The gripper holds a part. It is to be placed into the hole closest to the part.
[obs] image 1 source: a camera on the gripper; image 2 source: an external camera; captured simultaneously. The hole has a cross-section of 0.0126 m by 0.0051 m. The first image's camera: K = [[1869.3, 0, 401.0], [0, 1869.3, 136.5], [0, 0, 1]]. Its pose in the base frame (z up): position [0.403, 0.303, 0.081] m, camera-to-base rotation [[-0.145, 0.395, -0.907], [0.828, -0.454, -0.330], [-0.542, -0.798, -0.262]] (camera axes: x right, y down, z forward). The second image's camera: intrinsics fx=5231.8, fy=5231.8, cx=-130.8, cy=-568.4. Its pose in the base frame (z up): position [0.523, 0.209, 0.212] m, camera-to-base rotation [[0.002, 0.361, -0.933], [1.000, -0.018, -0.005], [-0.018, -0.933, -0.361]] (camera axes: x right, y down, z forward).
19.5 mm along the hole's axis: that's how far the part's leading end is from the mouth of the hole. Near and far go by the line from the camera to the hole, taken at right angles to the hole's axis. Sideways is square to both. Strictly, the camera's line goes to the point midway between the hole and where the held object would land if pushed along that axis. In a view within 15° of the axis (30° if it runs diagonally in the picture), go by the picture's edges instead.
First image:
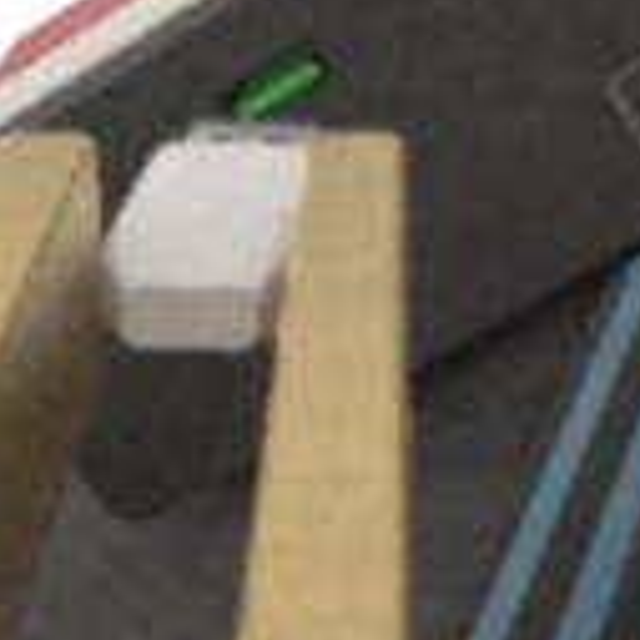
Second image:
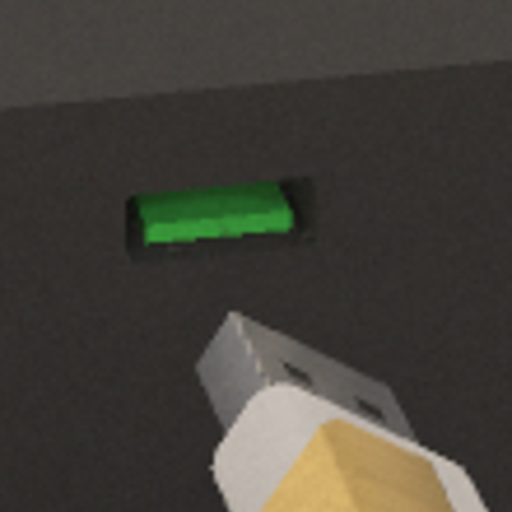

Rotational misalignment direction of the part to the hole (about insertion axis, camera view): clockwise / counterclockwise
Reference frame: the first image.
clockwise

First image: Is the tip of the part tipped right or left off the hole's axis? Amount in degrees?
Right, 2.2 degrees

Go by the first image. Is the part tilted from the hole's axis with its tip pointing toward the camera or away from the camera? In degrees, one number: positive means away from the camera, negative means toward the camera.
1.9

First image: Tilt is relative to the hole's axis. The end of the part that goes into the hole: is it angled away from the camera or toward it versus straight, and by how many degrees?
Away from the camera, 1.9°

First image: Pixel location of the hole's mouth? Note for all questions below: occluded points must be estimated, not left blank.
x=272, y=86

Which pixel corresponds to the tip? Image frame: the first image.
x=257, y=146

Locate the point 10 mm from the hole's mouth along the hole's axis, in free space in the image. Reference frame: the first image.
x=265, y=116

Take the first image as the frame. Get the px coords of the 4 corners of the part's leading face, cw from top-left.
x=193, y=123, x=319, y=124, x=320, y=169, x=195, y=168

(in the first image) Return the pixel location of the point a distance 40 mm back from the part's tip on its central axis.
x=196, y=297

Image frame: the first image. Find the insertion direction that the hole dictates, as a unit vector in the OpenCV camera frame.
[0.01, -0.32, 0.95]

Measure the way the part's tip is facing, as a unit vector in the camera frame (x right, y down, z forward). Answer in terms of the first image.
[0.04, -0.28, 0.96]

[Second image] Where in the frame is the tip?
x=292, y=377

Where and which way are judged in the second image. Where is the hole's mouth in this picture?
x=220, y=221

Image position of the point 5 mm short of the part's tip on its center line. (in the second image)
x=311, y=416

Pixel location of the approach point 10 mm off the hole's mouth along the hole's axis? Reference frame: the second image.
x=256, y=299

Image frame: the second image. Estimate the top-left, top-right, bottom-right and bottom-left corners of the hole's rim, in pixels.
x=125, y=195, x=316, y=176, x=315, y=246, x=125, y=265

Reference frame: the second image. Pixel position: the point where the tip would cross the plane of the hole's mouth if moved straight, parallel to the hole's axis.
x=220, y=220

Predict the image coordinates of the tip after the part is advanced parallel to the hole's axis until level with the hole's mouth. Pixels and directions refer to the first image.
x=272, y=86
